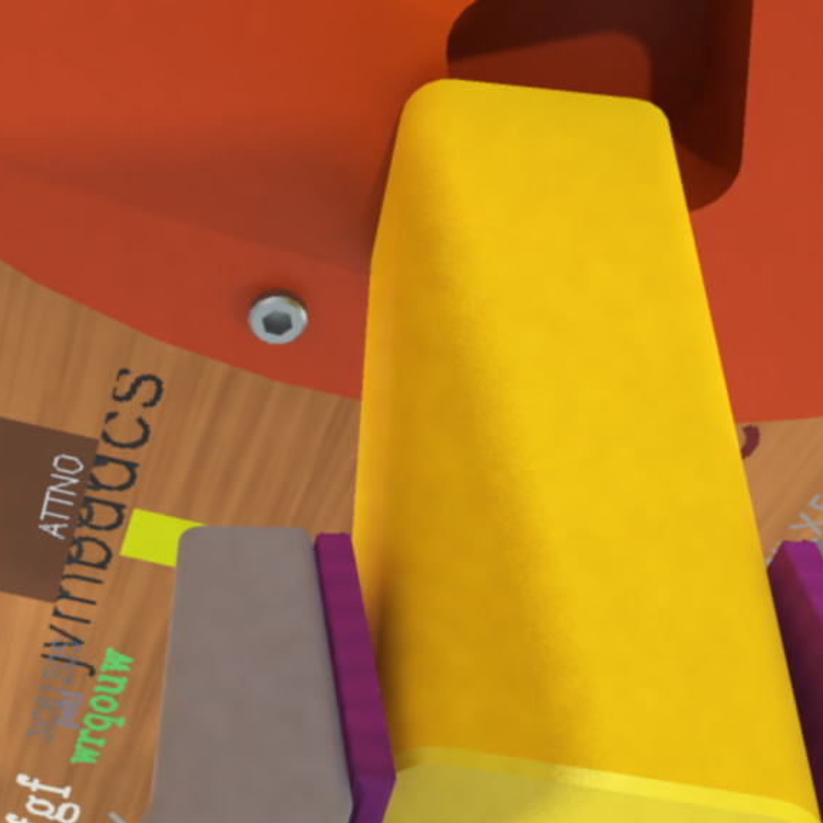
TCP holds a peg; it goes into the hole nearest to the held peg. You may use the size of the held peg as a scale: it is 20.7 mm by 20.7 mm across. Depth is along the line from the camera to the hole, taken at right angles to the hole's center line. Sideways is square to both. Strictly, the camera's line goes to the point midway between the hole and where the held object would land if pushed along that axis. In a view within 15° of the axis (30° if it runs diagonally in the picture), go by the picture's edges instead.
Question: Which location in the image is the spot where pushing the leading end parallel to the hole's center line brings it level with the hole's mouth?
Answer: [508, 190]
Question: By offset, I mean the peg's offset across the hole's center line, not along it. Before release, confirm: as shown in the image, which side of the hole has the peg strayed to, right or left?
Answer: Left
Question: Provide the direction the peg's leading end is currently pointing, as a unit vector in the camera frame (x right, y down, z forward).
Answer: [0.18, -0.72, 0.67]
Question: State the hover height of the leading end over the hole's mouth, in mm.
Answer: 1.8
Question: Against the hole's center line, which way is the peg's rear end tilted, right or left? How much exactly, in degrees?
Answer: 4 degrees left
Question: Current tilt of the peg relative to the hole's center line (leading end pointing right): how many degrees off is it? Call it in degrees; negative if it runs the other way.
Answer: 4
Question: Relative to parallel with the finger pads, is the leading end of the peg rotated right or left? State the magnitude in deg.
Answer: 10 degrees right
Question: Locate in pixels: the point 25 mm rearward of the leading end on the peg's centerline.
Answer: [521, 393]
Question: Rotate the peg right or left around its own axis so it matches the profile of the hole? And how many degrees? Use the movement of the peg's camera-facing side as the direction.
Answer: 17 degrees left
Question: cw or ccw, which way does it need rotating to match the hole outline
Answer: ccw
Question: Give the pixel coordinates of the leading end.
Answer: [510, 201]
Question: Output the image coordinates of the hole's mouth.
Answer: [596, 108]
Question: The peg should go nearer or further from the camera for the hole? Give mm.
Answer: Nearer, 4.9 mm.
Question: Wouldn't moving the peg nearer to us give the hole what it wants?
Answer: Yes
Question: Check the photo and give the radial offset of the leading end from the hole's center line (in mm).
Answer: 9.3
